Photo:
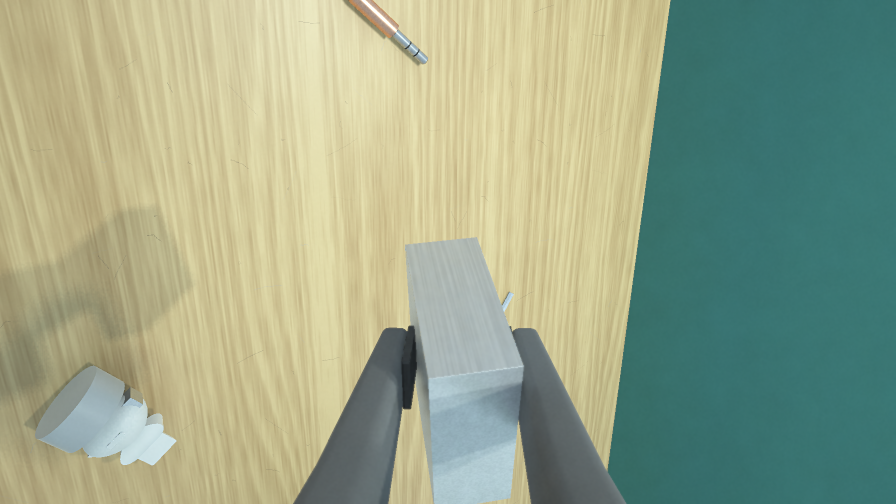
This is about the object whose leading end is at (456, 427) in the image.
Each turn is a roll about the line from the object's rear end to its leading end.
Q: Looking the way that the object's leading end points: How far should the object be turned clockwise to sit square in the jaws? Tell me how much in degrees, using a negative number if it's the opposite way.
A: 10.3
